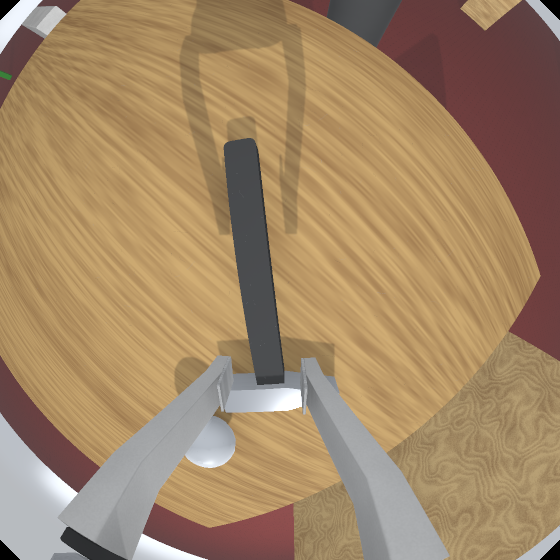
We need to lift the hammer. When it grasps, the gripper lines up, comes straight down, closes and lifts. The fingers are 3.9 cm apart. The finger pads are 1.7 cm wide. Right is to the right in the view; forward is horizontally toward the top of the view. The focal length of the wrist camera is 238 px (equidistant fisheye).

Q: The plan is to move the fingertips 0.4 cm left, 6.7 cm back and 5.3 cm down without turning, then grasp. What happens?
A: A finger hits the hammer on the way in.

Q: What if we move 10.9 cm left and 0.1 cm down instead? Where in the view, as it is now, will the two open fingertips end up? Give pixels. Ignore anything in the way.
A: (94, 348) and (133, 356)
